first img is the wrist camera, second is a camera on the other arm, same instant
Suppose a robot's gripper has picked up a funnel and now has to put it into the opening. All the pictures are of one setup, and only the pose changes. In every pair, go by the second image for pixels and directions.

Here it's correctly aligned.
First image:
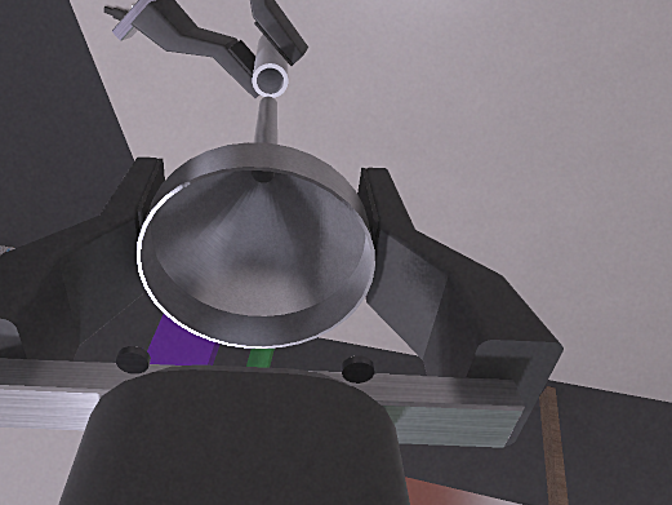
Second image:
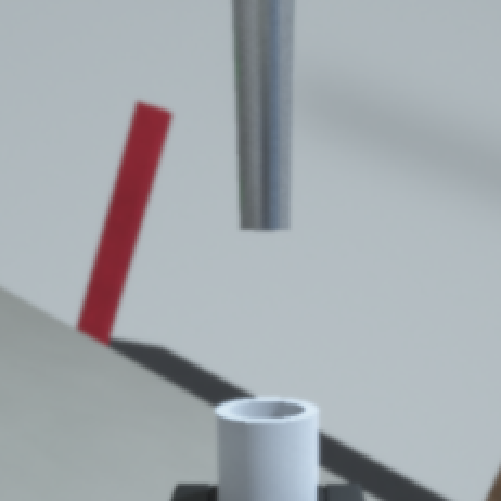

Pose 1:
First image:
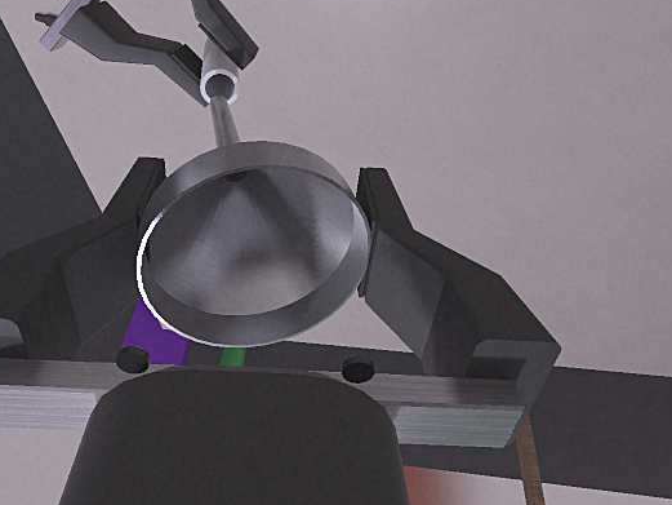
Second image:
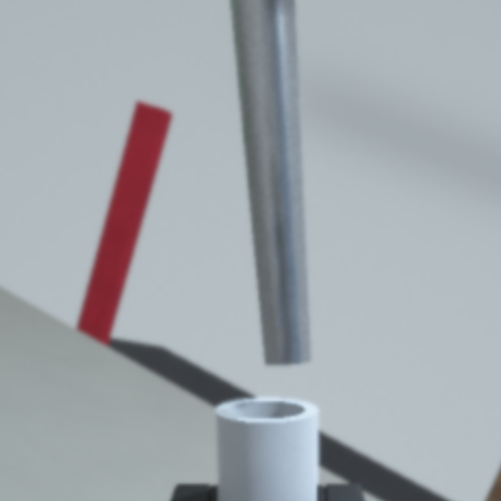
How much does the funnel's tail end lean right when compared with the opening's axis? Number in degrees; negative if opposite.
-4

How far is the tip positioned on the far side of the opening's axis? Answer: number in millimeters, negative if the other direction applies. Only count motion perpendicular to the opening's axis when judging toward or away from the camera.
2

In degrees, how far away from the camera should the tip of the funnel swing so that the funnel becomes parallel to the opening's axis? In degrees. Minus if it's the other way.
4

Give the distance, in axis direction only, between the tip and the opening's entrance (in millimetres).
6 mm

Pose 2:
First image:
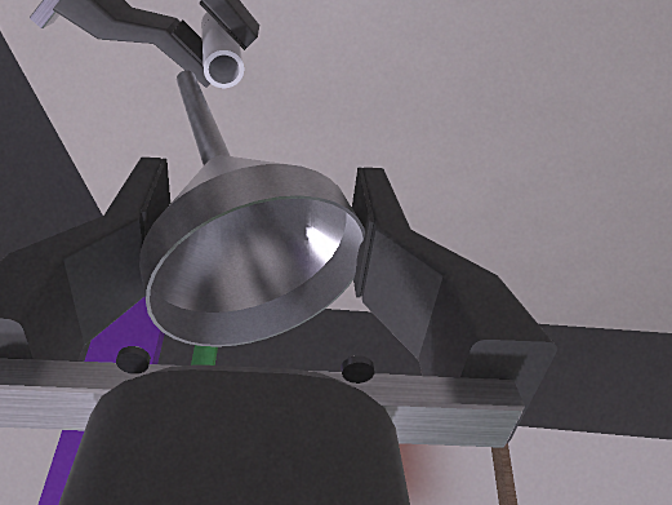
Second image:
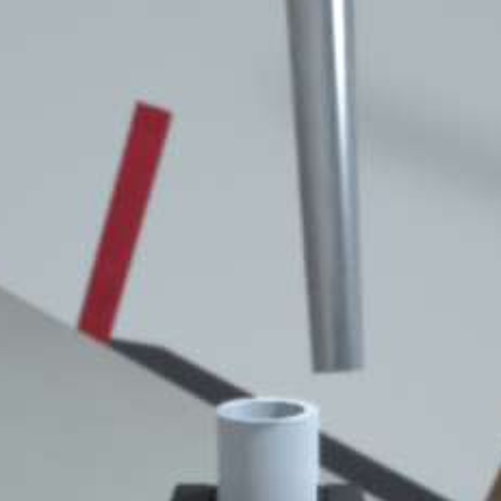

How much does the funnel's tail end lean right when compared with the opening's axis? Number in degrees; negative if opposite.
-4

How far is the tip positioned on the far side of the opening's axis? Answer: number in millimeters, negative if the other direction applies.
-9

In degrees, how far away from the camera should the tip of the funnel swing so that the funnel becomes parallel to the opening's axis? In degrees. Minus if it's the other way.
12

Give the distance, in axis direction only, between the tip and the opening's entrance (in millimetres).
7 mm
